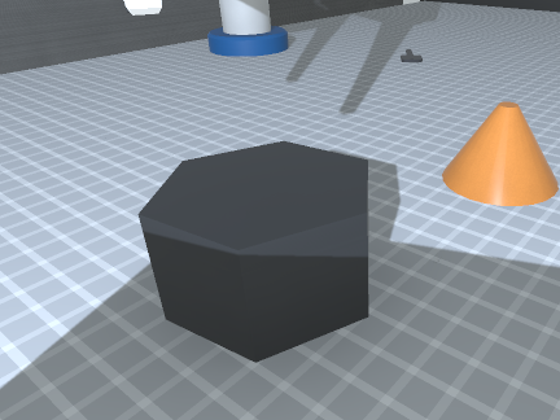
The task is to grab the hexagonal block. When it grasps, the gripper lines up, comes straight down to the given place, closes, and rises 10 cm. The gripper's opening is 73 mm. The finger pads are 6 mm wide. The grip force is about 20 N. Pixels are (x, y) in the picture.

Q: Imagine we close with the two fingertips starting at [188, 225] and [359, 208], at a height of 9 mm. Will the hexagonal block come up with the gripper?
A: No
